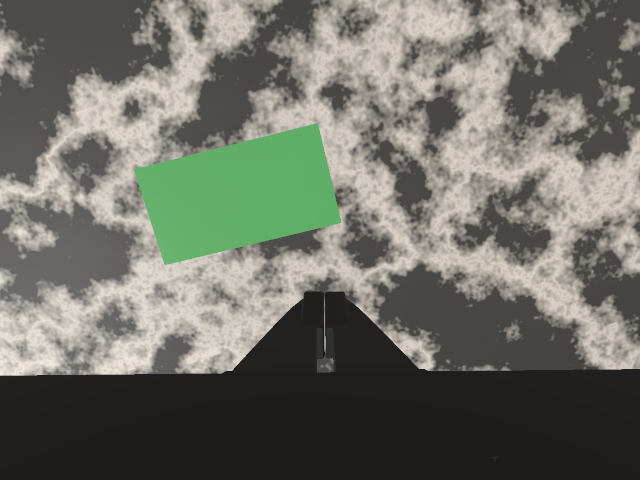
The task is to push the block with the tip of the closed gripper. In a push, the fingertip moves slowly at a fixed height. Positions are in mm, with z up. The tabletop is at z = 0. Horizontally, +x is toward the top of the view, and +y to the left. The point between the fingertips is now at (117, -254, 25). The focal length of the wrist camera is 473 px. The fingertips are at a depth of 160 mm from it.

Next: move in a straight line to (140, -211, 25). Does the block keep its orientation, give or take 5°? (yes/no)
no

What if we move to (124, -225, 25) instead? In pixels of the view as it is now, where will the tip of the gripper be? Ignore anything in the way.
(238, 286)

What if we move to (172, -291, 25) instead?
(440, 138)
